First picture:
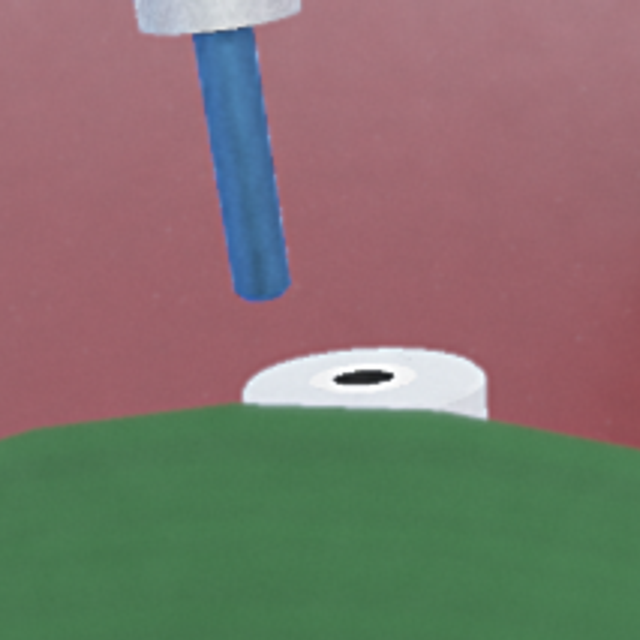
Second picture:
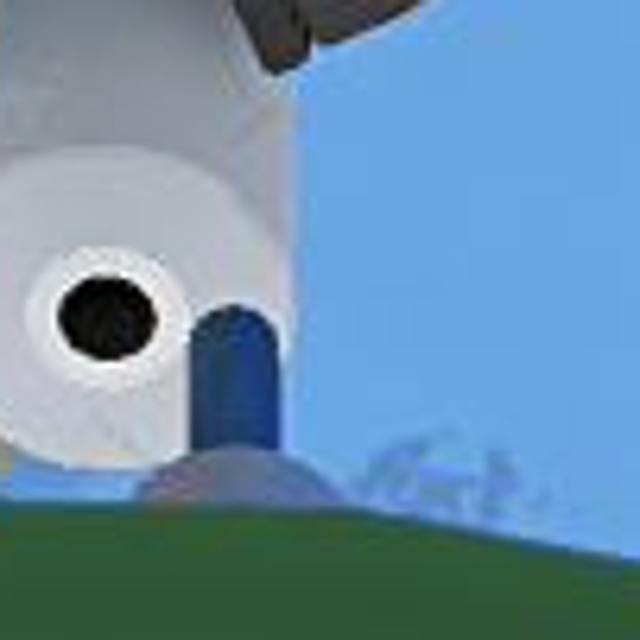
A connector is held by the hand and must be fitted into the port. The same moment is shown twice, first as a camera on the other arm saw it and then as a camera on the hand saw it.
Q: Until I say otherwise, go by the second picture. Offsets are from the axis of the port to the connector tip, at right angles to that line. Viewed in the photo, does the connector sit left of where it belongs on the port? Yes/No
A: No

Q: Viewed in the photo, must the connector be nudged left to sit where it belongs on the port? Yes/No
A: Yes

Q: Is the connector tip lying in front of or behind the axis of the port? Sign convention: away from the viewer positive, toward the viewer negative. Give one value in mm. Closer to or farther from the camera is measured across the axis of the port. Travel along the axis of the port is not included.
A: -3.2

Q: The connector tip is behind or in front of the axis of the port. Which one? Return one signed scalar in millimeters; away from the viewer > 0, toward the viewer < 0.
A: -3.2

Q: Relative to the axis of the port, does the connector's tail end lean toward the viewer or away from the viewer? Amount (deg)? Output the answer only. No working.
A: Toward, 5 degrees

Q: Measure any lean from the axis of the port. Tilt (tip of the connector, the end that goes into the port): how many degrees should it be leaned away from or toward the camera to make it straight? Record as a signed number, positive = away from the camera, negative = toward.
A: -5°
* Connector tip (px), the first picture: (263, 295)
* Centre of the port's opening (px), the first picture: (363, 378)
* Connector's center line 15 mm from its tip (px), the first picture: (228, 67)
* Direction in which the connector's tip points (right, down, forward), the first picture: [0.11, 0.86, 0.50]
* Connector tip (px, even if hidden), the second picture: (233, 340)
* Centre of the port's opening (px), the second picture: (107, 318)
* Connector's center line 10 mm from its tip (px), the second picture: (235, 459)
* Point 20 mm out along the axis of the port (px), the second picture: (92, 590)
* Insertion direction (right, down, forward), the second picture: [-0.01, -0.74, 0.67]
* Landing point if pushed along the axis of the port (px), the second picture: (234, 262)
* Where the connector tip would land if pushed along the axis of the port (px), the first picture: (272, 382)

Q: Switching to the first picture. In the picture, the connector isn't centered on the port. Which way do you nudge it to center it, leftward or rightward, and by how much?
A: Rightward, 6.5 mm

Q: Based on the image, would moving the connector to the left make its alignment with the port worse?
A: Yes
